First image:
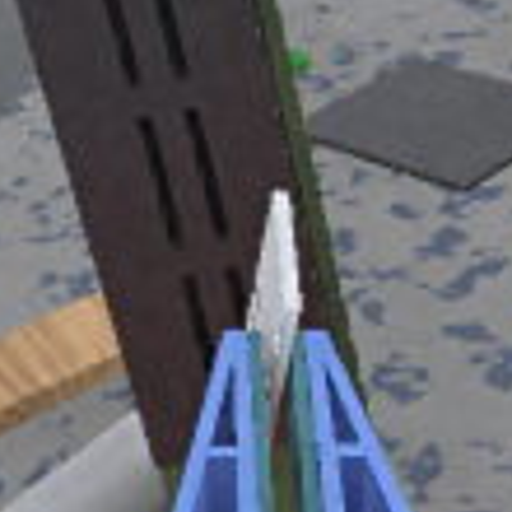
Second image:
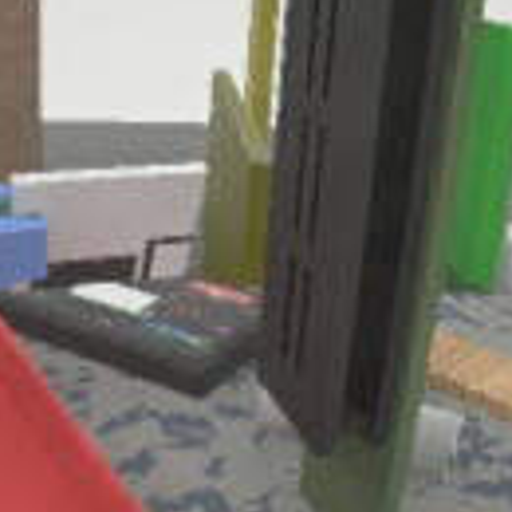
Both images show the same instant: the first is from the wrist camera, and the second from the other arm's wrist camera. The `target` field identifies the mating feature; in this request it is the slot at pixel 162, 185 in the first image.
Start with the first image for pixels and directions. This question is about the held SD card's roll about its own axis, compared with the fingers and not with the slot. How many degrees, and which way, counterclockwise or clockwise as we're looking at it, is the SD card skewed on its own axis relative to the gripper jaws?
9 degrees clockwise
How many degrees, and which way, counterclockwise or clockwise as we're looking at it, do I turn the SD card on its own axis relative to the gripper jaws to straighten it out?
9 degrees counterclockwise
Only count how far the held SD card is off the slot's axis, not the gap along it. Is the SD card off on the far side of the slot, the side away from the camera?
No
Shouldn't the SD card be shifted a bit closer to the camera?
No
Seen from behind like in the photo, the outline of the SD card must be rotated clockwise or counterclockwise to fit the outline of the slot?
counterclockwise
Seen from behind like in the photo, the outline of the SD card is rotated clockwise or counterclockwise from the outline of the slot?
clockwise
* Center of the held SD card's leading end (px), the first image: (266, 264)
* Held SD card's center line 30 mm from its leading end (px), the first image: (274, 380)
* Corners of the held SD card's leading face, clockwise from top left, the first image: (273, 190), (288, 192), (258, 336), (244, 334)
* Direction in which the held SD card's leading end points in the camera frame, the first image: [-0.04, -0.42, 0.91]
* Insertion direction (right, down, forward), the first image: [-0.03, -0.43, 0.90]
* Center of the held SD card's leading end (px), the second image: (194, 222)
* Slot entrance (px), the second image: (300, 175)
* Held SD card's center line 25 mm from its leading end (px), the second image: (50, 233)
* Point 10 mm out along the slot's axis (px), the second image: (253, 177)
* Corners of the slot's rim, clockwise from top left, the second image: (303, 114), (309, 117), (298, 234), (293, 230)
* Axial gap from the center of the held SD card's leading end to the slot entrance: 2.7 cm
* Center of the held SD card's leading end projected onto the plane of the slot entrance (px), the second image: (335, 213)
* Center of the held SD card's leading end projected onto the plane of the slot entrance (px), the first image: (262, 179)
